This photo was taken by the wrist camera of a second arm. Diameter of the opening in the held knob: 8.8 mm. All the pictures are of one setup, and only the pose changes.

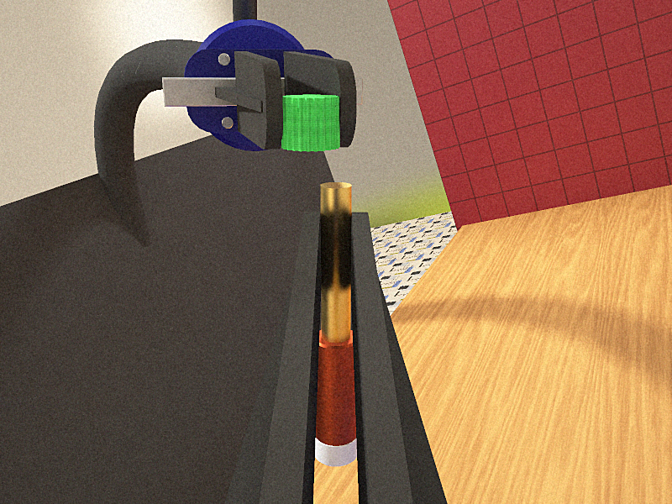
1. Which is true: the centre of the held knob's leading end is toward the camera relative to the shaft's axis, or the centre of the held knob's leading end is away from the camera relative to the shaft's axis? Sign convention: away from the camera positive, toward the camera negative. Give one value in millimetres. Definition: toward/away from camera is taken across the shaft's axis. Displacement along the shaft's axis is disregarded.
4.2

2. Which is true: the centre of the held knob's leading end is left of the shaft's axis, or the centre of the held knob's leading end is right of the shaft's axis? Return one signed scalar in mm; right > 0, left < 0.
-6.8

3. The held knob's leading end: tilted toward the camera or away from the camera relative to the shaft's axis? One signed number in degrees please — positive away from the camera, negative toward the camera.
0

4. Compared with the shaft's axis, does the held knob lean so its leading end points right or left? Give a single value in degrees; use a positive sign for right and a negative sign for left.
0
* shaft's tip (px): [335, 185]
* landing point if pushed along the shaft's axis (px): [311, 182]

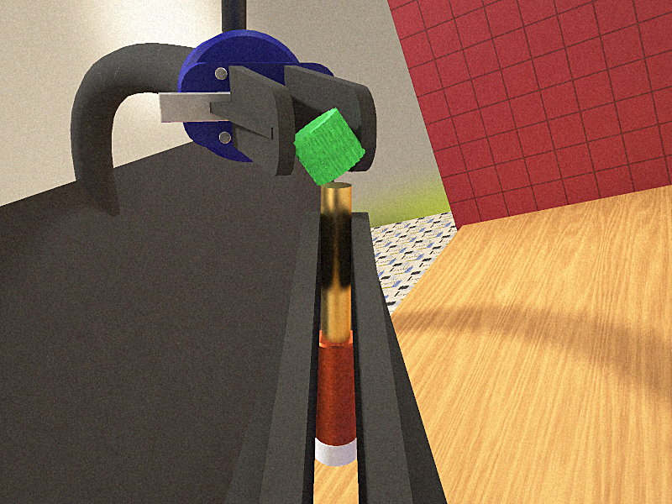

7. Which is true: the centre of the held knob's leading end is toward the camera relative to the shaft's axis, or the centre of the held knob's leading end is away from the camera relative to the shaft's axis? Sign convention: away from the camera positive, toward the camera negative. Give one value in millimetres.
0.9

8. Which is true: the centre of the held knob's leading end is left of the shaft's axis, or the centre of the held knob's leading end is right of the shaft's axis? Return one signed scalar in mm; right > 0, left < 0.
1.3

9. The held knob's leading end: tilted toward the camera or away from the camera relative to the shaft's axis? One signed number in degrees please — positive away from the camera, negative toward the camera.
5

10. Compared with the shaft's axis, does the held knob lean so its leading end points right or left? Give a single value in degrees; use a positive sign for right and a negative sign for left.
34
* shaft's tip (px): [335, 185]
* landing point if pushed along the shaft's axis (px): [340, 184]

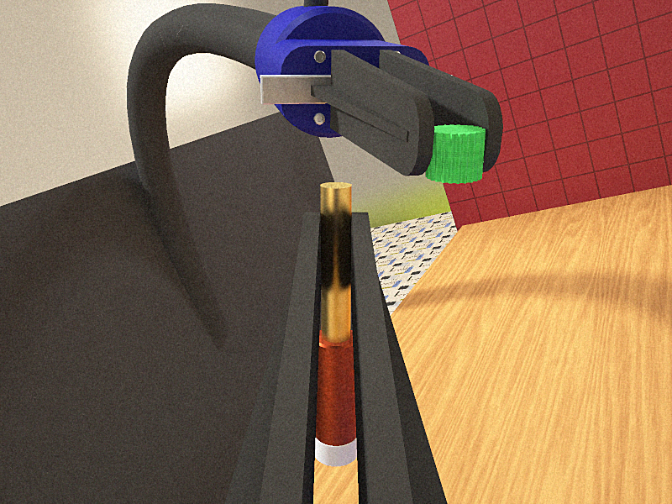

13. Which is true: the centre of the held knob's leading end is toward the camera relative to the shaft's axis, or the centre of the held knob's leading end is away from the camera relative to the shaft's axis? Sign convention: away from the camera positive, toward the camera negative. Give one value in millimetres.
12.4

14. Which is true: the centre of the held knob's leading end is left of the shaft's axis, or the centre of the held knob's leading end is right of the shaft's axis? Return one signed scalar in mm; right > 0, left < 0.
32.2

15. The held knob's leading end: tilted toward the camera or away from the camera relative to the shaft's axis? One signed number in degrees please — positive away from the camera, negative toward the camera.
3

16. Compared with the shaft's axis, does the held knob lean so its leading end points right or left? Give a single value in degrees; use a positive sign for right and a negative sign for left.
1
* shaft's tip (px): [335, 185]
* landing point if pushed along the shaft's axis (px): [453, 178]

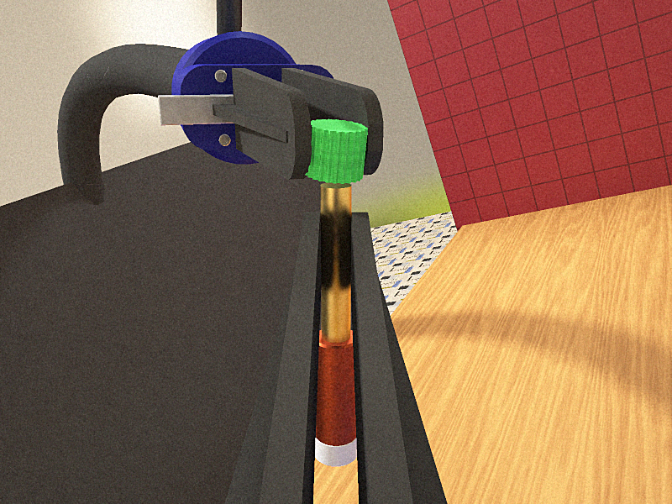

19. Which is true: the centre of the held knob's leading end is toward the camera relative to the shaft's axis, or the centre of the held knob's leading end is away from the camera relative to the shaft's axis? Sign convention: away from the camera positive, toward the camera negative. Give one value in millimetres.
1.2

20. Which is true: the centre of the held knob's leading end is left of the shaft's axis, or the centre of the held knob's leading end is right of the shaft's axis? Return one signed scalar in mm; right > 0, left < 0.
-0.6

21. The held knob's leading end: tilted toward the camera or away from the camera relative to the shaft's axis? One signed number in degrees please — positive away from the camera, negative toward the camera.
5

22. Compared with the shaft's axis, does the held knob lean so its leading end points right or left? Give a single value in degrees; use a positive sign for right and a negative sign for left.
-5
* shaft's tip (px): [335, 185]
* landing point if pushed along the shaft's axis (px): [333, 184]

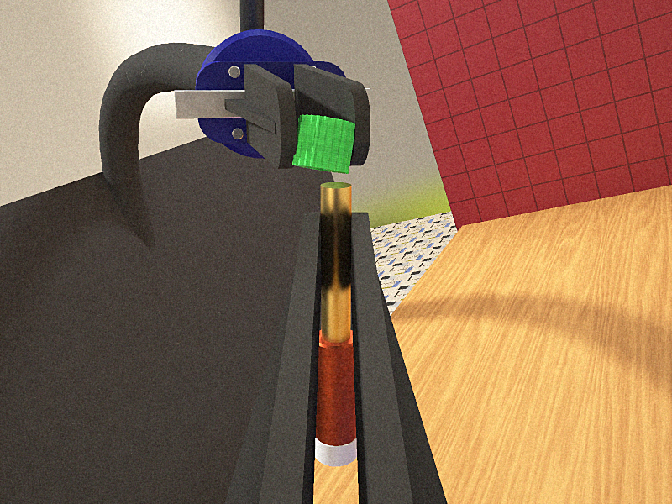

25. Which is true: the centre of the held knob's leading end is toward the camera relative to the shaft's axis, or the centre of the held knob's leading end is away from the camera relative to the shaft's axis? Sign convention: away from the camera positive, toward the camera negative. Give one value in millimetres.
5.5

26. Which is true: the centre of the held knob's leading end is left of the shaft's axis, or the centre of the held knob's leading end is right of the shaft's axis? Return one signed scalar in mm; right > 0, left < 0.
-4.3

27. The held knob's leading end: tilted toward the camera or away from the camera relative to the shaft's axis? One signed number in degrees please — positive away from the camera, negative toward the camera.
-13

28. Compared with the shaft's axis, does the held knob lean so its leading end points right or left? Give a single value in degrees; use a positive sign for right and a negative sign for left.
-9
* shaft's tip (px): [335, 185]
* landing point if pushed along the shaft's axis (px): [320, 181]

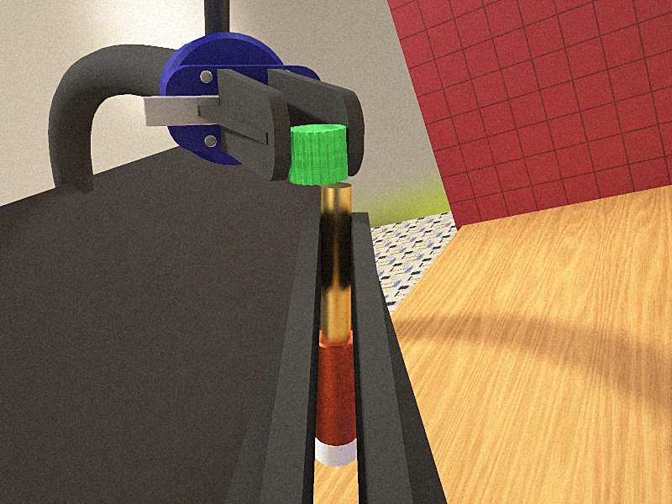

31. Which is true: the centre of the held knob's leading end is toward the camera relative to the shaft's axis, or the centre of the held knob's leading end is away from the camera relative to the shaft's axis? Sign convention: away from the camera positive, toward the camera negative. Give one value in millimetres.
-0.2

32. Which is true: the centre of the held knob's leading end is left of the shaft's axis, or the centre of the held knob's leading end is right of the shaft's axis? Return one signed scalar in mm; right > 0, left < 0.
-4.7

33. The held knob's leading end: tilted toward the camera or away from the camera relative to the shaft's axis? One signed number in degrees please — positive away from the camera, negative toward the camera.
1

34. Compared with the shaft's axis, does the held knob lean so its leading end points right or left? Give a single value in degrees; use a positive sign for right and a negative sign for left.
3
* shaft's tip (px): [335, 185]
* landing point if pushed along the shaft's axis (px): [318, 185]

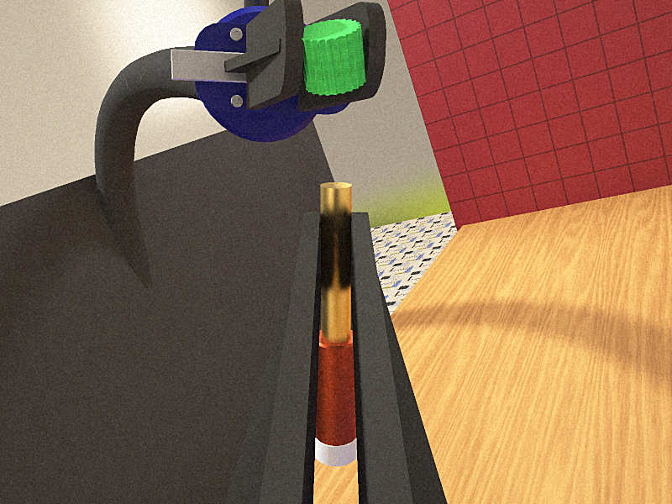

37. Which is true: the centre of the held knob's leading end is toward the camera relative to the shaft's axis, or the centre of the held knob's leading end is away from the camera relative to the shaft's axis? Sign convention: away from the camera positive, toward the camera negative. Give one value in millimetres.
0.0

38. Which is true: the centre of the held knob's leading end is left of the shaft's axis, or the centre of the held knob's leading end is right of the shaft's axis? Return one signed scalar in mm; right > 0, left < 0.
0.0

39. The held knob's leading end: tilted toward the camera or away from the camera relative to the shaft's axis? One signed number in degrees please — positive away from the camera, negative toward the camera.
19

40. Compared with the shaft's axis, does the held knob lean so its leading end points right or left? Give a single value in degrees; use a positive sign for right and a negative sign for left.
8
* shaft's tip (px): [335, 185]
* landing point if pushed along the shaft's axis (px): [335, 185]

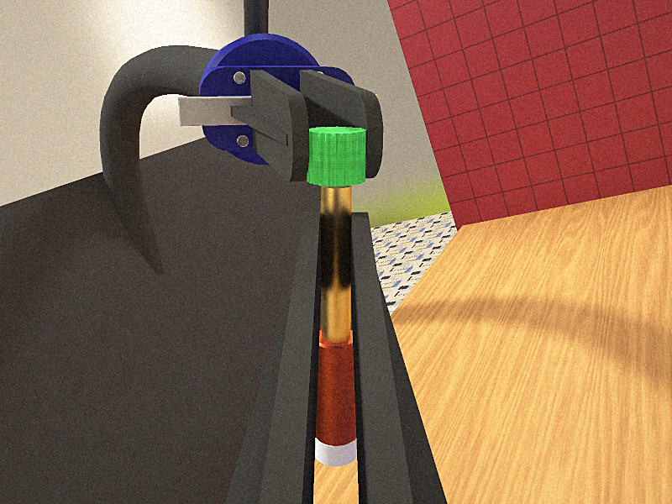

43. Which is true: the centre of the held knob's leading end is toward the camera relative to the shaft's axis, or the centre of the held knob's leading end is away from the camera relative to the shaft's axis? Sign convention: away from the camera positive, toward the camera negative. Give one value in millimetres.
0.0

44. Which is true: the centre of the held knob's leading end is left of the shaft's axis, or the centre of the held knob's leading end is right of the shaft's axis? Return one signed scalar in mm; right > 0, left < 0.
0.0

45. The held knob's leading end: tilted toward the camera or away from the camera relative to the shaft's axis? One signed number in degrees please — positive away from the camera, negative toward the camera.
0

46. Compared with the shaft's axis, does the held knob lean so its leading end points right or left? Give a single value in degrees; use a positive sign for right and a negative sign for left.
0
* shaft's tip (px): [335, 185]
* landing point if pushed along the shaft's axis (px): [335, 185]
